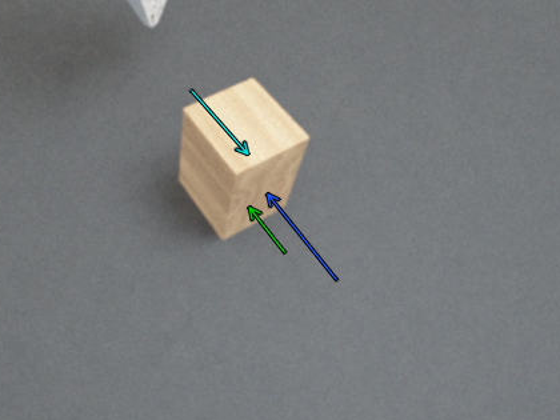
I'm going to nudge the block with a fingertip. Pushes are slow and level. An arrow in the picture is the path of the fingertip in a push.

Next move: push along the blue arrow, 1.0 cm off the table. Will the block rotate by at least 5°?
Yes
